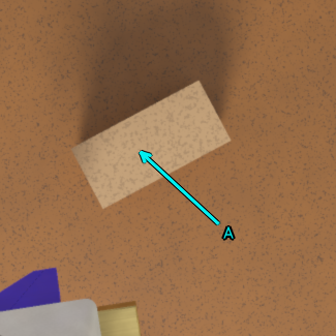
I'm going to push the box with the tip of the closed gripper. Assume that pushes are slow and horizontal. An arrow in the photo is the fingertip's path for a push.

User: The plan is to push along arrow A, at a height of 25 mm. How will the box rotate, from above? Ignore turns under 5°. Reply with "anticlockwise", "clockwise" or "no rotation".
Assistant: clockwise
